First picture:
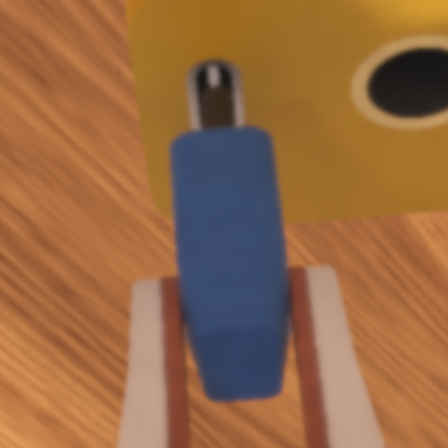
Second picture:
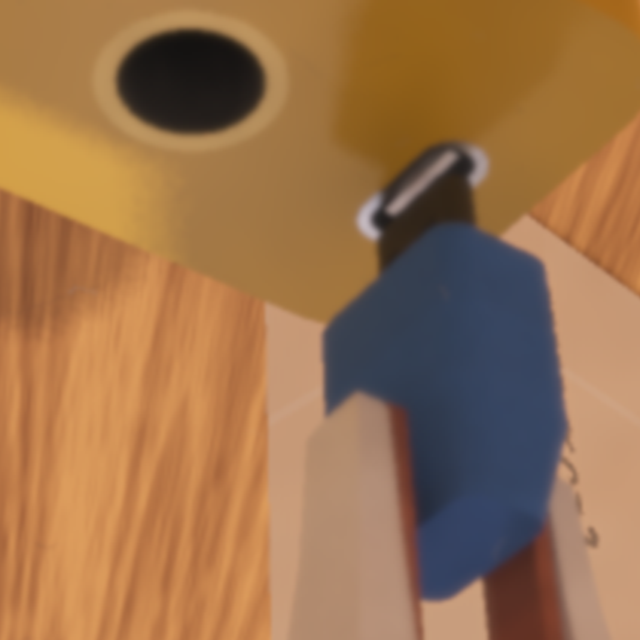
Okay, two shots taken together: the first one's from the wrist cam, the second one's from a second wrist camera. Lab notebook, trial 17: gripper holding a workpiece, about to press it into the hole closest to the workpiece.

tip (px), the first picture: (218, 116)
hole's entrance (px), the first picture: (215, 100)
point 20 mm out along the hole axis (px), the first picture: (233, 292)
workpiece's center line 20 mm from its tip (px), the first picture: (236, 311)
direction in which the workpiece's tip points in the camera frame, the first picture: [-0.02, -0.70, 0.71]
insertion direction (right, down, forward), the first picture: [-0.02, -0.70, 0.71]
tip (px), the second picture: (423, 211)
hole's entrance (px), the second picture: (422, 192)
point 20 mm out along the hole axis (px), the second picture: (445, 453)
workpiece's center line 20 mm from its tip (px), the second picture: (447, 477)
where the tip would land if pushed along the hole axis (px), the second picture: (421, 191)
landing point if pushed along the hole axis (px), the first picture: (217, 101)
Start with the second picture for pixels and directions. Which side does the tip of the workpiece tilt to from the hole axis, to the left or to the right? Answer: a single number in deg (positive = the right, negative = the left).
0
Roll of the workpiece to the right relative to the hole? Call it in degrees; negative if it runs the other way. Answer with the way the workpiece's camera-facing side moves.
0
